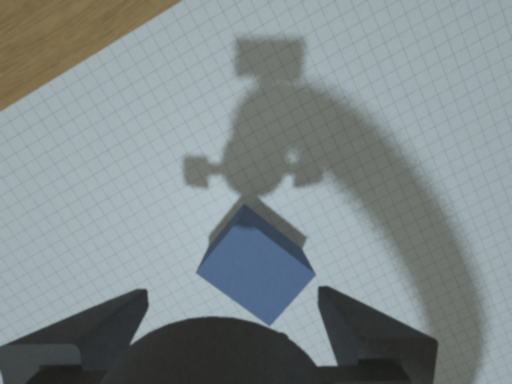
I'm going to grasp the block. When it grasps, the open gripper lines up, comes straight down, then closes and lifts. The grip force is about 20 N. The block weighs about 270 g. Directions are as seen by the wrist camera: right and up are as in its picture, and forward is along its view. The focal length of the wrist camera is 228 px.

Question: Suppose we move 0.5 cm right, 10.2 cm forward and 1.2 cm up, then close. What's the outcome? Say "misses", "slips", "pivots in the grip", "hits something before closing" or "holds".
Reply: slips

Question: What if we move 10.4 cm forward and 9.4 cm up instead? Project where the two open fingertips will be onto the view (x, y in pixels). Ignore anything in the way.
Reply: (200, 146) and (287, 145)

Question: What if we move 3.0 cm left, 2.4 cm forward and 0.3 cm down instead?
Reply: (116, 283) and (255, 281)

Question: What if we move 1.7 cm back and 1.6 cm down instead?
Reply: (128, 355) and (328, 351)

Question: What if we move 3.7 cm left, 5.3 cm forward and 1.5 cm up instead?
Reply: (132, 242) and (246, 241)

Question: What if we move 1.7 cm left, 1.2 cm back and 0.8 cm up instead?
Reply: (94, 293) and (285, 290)

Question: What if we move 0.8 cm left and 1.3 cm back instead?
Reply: (115, 313) and (308, 310)

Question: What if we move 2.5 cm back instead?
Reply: (116, 330) and (335, 326)
